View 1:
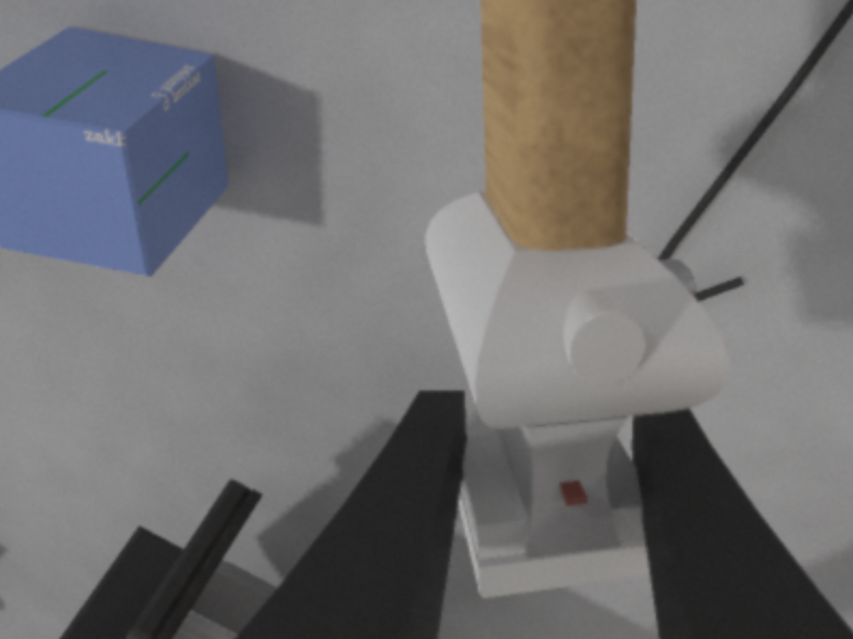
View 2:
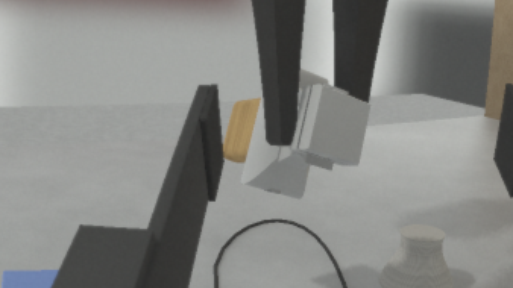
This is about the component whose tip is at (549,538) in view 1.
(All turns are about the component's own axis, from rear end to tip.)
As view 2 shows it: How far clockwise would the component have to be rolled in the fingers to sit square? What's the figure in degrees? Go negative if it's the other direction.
-12
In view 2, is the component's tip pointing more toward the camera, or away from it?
toward
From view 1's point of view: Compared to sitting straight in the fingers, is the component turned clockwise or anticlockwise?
anticlockwise
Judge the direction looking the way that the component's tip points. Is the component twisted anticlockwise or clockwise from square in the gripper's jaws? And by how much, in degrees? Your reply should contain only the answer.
anticlockwise, 12°
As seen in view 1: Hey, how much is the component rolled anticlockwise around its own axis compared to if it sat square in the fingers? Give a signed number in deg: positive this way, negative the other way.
12
